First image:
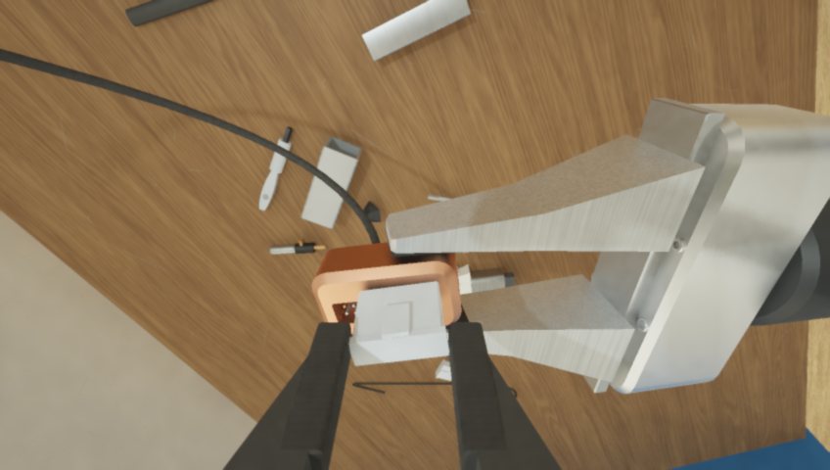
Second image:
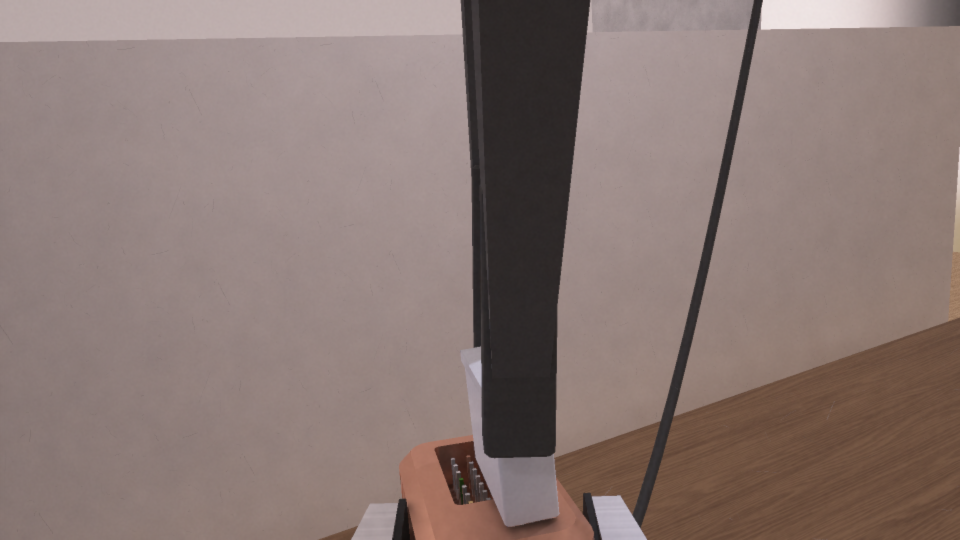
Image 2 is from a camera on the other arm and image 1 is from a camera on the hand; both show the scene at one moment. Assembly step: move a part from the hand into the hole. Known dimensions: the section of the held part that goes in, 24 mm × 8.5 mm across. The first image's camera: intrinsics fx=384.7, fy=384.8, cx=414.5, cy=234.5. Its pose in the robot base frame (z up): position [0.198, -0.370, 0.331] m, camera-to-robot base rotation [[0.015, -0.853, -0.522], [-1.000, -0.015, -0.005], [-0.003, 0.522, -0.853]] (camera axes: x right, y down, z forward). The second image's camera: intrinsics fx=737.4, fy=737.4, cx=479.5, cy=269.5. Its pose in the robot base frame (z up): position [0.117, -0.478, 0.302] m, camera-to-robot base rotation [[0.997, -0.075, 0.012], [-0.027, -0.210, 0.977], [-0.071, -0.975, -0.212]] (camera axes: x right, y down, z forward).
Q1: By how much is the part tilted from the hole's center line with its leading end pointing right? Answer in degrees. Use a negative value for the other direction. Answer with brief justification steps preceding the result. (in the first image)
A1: Leading end at (400, 296)
20 mm back along its center line: (399, 348)
If it were straight, that would be at (394, 347)
The difference has a component of 4.7 px right
At about 3.85 px/mm, that's 4.7 / 3.85 = 1.2 mm
Its back end leans asin(1.2 / 20) = 3° that way, so its leading end points left
Answer: -3
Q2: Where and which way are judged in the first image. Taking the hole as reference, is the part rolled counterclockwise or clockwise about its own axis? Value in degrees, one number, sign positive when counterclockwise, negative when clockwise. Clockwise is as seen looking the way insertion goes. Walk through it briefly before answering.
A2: Across its leading end, its midline runs from (362, 301) to (439, 291)
Matched to the hole, that would run from (362, 301) to (439, 291)
So it's rolled about 0°
Answer: 0
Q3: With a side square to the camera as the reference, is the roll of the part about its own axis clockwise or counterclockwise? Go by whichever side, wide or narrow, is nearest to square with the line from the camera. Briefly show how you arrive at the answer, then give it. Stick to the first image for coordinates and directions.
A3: Across its leading end, its midline runs from (362, 301) to (439, 291)
Square to the camera, that would run from (360, 295) to (440, 297)
So it's rolled about 12° counterclockwise
Answer: counterclockwise
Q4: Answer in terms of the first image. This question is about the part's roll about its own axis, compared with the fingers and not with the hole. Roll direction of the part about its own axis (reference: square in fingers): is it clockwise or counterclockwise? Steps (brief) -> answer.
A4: Across its leading end, its midline runs from (362, 301) to (439, 291)
Square in the fingers, that would run from (361, 296) to (440, 295)
So it's rolled about 9° counterclockwise
Answer: counterclockwise
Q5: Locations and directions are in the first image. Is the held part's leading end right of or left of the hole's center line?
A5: right
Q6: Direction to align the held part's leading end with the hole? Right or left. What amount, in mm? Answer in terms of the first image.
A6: 8.0 mm left
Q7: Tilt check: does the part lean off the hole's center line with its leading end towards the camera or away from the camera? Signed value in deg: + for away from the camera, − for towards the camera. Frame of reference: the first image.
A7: -1
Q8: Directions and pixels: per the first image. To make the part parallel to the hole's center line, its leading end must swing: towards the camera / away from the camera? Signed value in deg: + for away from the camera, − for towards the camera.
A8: +1
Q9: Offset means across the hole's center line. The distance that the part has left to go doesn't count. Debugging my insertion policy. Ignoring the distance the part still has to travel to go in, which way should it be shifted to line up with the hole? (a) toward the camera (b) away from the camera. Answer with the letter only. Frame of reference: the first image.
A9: b
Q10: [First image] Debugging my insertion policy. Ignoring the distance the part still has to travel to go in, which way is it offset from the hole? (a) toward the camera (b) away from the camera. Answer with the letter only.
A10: a
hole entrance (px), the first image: (372, 311)
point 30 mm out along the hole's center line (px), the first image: (355, 394)
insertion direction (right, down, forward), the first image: [0.05, -0.53, 0.85]
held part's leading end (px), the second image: (514, 484)
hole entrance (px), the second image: (468, 469)
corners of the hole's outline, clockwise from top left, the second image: (433, 447), (479, 439), (510, 496), (455, 506)
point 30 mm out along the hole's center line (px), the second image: (453, 304)
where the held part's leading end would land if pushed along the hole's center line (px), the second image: (514, 489)
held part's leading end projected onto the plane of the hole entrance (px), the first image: (400, 294)
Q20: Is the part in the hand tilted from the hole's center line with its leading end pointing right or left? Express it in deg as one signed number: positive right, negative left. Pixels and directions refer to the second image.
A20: +1
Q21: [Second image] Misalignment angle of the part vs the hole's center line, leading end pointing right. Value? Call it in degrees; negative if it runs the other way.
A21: +1
